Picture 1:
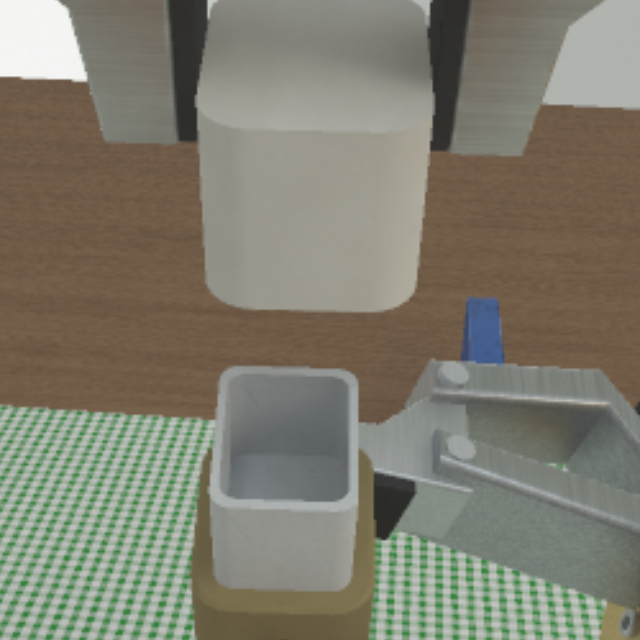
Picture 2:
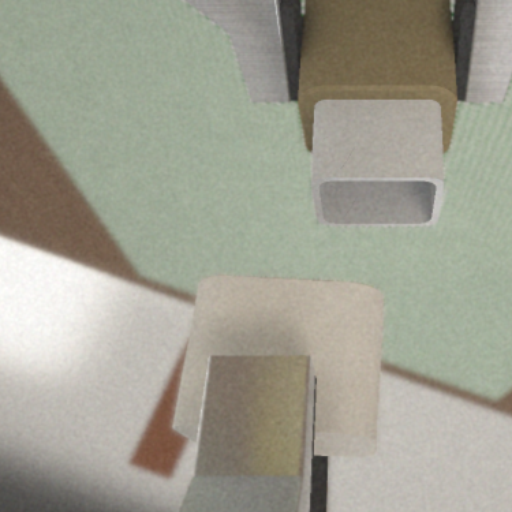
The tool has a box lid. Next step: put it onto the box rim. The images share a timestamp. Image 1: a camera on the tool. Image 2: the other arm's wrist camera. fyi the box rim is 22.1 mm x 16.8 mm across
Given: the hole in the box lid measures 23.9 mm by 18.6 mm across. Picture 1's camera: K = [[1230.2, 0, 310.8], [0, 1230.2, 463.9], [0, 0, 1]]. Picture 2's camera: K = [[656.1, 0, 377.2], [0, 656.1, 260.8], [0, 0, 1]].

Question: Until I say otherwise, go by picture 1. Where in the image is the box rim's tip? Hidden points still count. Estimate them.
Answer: (286, 435)
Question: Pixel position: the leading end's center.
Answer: (312, 232)
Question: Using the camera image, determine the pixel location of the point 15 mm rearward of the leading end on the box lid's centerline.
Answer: (315, 111)
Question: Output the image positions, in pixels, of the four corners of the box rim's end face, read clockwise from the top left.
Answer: (220, 365), (358, 369), (358, 512), (207, 507)
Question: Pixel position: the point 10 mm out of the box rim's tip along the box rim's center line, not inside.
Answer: (287, 374)
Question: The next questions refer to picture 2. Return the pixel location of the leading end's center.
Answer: (296, 304)
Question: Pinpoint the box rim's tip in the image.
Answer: (377, 203)
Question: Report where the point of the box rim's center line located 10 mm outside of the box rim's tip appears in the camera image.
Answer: (377, 256)
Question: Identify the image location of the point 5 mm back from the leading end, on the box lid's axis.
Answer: (292, 334)
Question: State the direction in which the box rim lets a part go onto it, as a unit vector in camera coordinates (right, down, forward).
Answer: [0.00, -0.91, 0.42]
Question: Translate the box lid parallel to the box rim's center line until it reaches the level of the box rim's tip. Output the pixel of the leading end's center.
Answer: (302, 197)
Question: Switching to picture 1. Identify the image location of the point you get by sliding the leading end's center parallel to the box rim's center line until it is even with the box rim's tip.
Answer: (308, 357)
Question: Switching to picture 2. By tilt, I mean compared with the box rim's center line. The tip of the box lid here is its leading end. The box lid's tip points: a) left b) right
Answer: b
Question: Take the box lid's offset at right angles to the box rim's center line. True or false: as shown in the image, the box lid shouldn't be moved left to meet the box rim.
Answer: True
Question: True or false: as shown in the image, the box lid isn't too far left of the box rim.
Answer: False
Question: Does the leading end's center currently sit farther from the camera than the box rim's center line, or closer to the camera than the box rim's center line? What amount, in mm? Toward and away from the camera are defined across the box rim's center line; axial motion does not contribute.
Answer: 1 mm closer
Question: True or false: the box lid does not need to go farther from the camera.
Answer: False
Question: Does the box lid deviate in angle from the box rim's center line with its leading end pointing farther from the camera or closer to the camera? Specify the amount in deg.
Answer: 1° closer
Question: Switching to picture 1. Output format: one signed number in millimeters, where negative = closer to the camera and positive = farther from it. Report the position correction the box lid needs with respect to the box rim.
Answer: -13
